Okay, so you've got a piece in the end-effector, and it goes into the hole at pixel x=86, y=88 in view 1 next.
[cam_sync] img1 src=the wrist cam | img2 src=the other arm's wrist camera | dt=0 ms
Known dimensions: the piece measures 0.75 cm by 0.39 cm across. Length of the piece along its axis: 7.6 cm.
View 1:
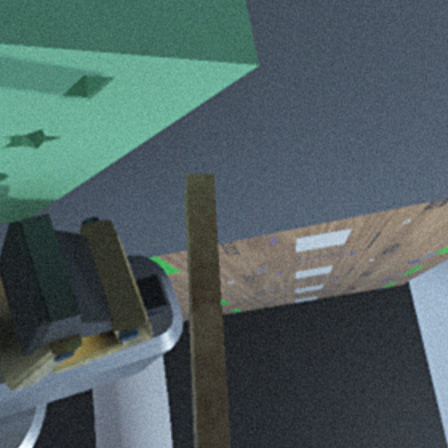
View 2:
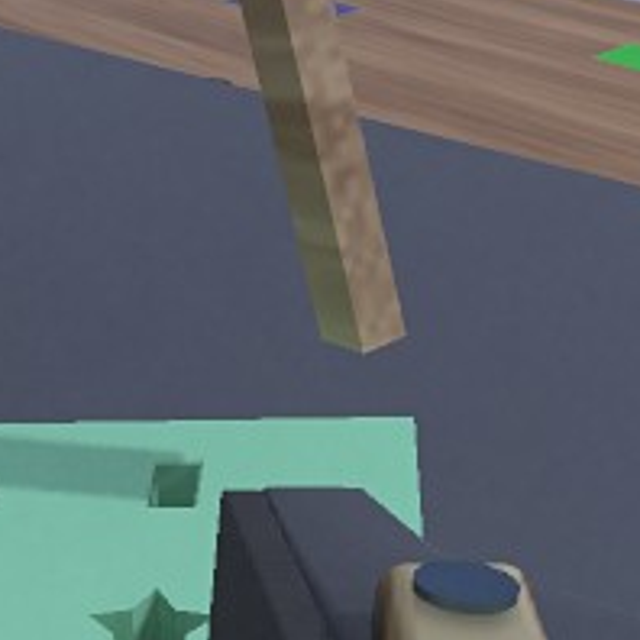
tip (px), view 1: x=198, y=186
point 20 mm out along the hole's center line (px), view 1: x=106, y=229
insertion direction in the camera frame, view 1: [-0.15, -0.96, 0.24]
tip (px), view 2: x=362, y=337
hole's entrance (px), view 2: x=174, y=482
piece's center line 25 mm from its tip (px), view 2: x=290, y=24
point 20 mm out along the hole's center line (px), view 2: x=162, y=273
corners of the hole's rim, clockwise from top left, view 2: x=155, y=460, x=200, y=459, x=193, y=505, x=146, y=506
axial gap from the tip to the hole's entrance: 14.1 mm
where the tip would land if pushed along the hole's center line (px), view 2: x=358, y=484
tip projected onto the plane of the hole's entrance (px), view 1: x=183, y=95
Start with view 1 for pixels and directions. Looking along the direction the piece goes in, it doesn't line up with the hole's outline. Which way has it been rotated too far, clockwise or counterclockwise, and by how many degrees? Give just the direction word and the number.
counterclockwise 29
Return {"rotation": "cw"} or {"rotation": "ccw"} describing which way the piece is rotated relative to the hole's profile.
{"rotation": "ccw"}
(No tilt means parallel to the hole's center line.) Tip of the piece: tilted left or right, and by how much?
Right by 7°
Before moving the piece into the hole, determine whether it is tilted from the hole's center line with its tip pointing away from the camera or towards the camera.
away
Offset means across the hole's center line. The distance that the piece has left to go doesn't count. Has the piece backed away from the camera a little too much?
Yes
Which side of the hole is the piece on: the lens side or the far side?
the far side
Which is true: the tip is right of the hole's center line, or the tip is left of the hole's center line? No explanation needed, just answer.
right
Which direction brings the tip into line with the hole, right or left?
left
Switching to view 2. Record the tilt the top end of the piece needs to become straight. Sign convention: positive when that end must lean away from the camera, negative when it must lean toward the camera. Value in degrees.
-9°
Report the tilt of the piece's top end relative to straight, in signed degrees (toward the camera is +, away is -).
-9°
